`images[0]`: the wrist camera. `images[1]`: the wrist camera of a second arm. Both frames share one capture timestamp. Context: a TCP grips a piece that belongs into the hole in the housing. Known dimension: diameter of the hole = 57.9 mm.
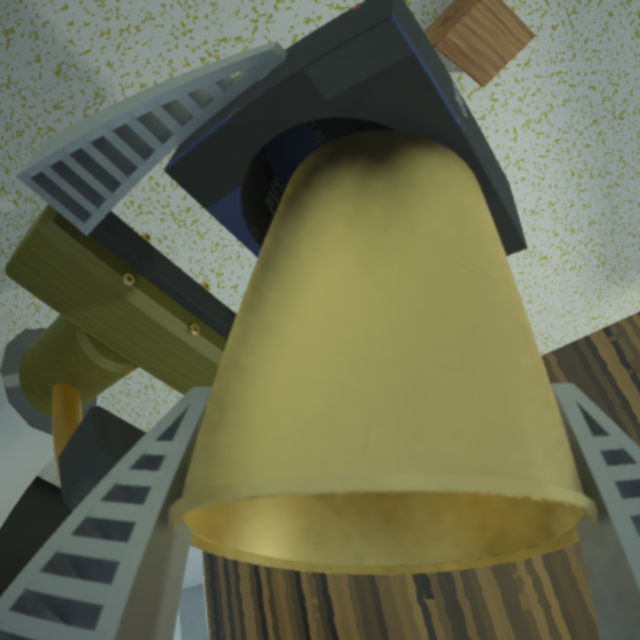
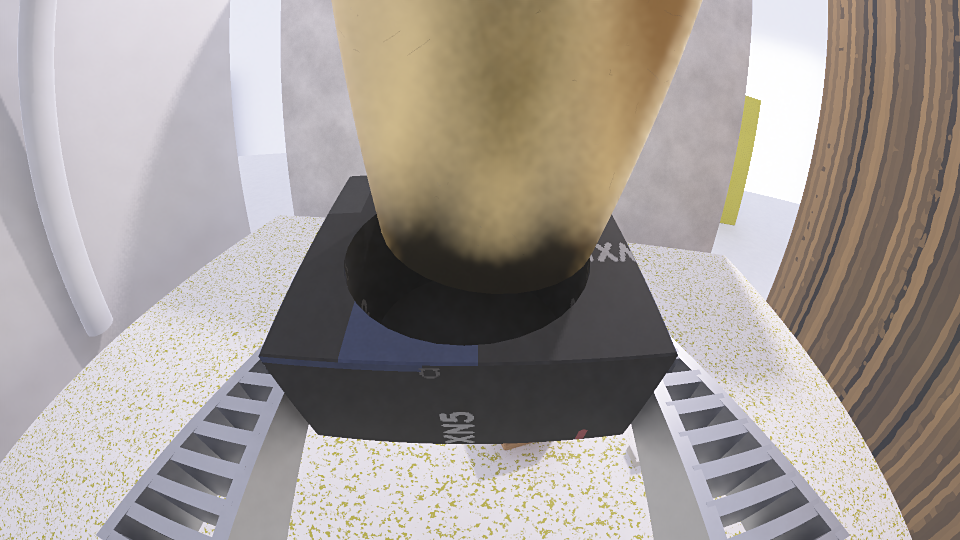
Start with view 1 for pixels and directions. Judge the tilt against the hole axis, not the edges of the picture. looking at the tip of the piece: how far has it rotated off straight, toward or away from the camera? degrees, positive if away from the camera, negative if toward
-4°

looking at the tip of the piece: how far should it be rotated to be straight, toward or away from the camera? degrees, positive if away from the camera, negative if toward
+4°

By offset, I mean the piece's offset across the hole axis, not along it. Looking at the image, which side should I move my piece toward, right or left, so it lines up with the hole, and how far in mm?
Left, 11 mm
